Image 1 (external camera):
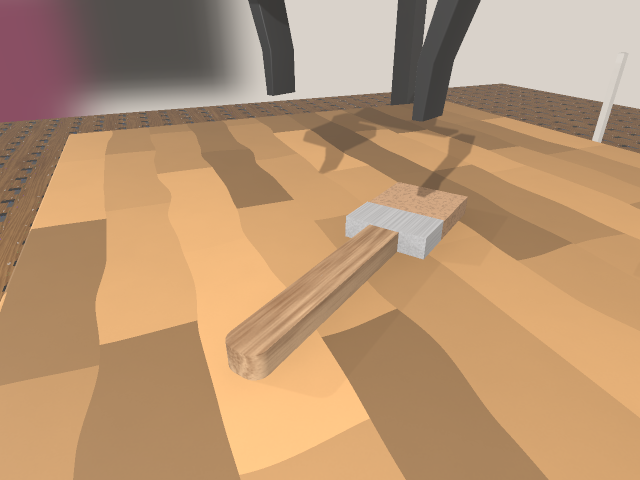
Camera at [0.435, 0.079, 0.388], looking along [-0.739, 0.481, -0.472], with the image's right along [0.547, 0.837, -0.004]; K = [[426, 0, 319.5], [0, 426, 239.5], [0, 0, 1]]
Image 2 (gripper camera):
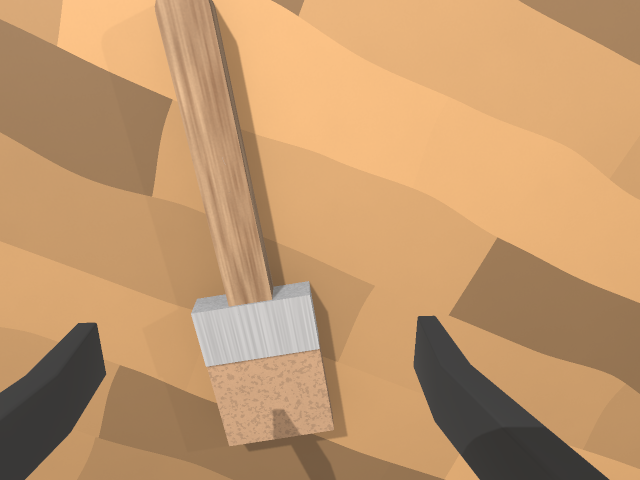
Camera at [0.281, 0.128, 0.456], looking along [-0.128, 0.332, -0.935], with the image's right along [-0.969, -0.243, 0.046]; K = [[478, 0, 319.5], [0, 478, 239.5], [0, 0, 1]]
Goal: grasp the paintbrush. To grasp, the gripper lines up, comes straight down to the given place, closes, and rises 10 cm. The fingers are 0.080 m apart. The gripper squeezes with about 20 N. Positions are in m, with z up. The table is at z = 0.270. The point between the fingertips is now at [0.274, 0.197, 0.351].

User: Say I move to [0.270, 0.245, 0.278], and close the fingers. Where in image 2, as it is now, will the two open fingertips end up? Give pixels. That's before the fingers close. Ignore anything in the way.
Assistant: [165, 347] and [351, 343]

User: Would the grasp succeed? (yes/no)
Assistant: yes
